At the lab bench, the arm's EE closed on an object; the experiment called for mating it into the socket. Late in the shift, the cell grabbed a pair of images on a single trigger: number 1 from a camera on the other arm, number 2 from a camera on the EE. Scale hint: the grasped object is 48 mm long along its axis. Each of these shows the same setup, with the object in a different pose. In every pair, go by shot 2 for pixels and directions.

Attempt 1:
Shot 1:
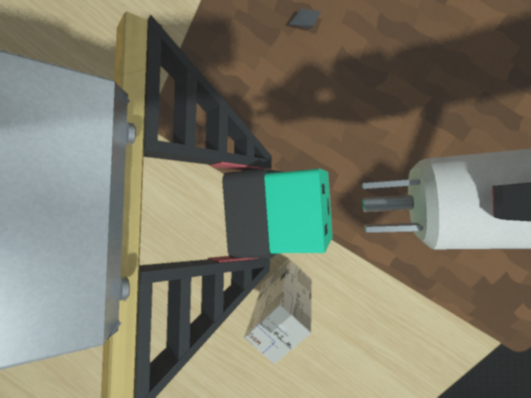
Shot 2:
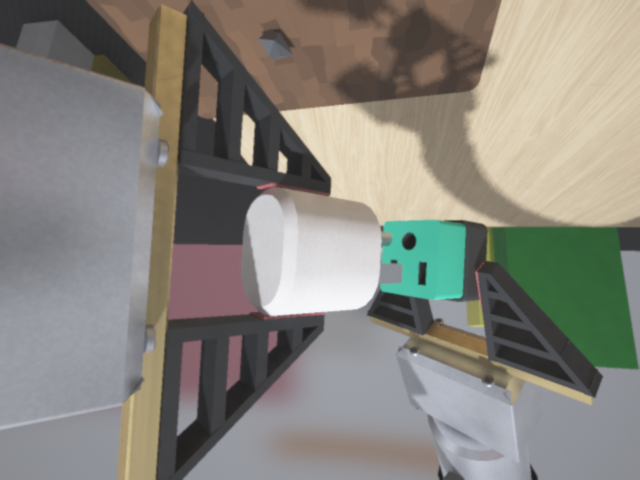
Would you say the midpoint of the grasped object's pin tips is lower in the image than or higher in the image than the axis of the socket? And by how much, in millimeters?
0.1 mm lower
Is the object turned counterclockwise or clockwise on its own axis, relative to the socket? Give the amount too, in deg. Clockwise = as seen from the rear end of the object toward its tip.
0°
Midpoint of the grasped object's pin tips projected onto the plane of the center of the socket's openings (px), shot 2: [408, 257]

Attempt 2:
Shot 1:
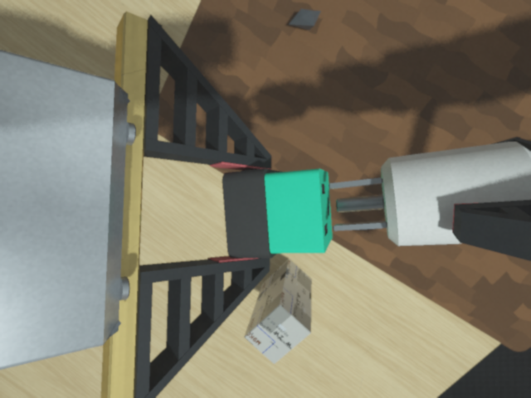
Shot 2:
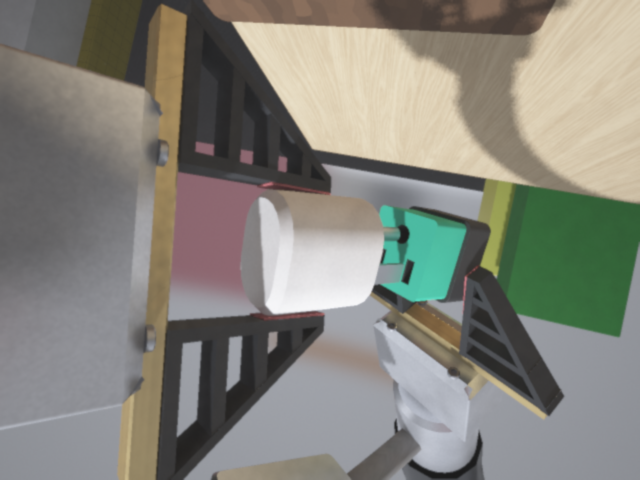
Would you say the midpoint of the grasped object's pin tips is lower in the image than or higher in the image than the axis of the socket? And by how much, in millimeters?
0.0 mm
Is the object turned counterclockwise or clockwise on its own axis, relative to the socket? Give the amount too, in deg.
2° clockwise
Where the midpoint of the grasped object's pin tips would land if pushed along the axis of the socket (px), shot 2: [396, 251]

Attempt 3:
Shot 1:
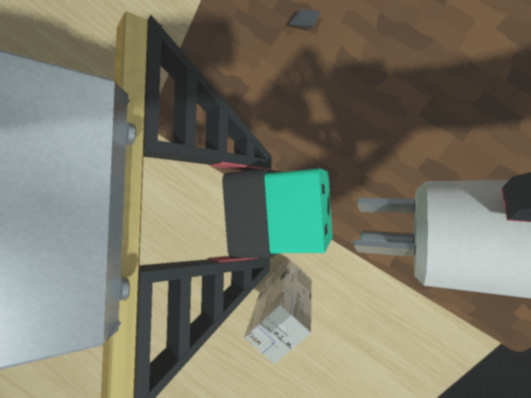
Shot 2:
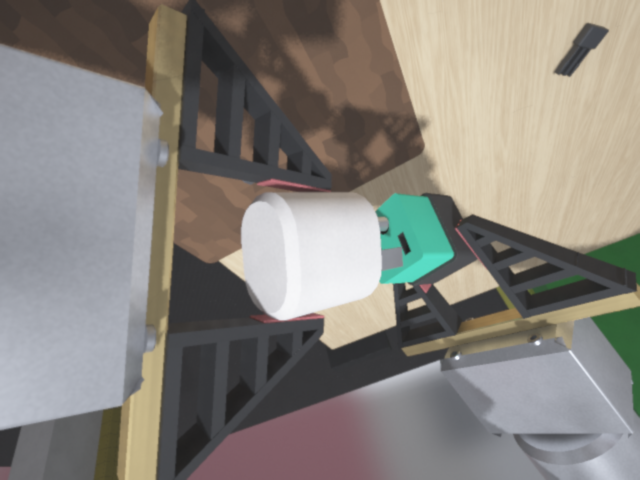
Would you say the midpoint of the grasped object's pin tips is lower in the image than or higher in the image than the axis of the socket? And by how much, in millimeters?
0.5 mm lower
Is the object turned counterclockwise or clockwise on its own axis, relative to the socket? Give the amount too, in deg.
29° clockwise
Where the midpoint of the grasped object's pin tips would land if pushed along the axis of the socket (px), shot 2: [405, 241]

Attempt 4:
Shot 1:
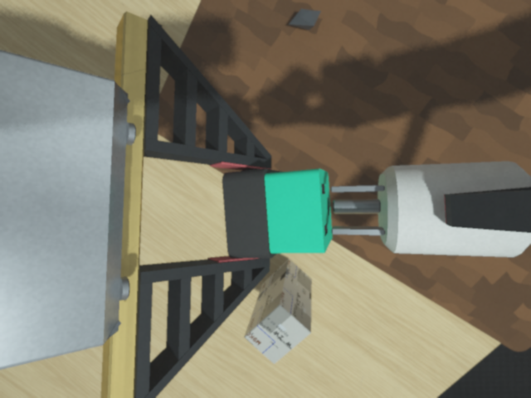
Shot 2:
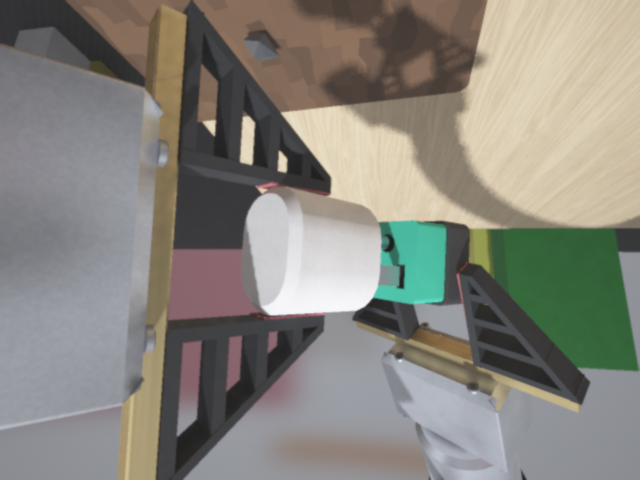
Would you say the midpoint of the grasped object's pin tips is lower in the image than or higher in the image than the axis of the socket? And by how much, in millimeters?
0.1 mm higher
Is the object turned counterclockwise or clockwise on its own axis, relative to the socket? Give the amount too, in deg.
1° counterclockwise
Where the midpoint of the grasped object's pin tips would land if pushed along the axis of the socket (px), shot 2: [387, 260]

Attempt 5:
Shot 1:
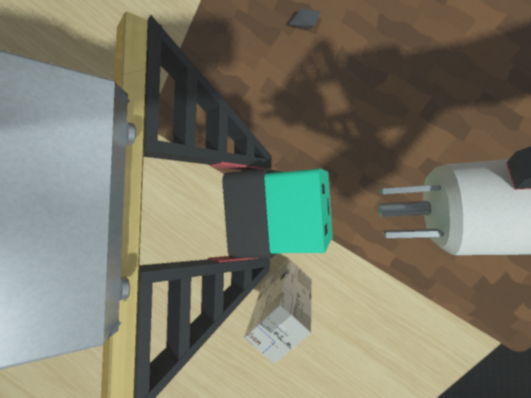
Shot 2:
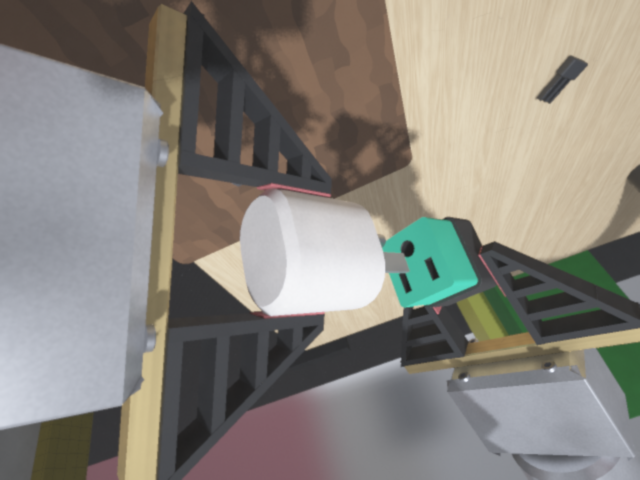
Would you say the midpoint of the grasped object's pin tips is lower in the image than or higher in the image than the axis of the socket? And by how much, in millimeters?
2.1 mm higher
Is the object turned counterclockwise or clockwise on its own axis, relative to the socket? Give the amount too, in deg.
1° clockwise
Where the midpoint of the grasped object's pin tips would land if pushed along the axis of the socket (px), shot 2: [416, 257]
